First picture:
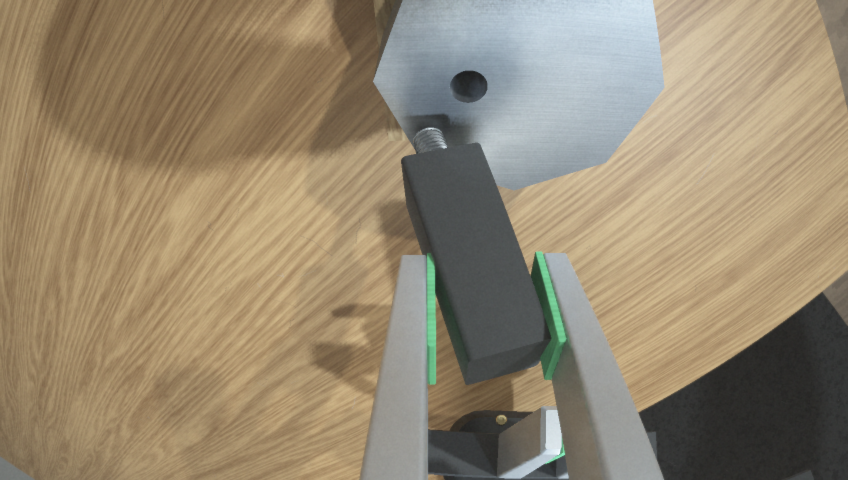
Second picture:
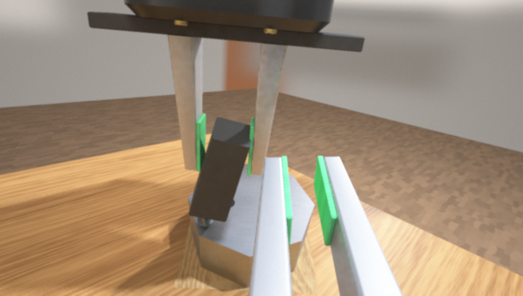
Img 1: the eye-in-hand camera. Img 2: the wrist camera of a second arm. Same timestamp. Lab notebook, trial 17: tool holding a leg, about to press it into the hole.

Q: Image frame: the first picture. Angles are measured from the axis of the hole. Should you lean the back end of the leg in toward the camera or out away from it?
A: toward
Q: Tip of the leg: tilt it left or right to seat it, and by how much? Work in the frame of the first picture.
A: Right by 13°
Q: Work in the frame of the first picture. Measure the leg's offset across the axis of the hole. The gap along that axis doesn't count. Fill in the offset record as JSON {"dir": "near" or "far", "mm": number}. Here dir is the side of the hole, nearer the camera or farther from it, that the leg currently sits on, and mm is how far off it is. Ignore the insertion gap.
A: {"dir": "far", "mm": 17.0}
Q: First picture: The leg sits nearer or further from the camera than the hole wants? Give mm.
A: Further, 17.0 mm.
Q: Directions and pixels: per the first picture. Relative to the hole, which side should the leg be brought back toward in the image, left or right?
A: Right
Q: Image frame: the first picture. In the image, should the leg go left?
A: No
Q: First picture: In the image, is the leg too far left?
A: Yes
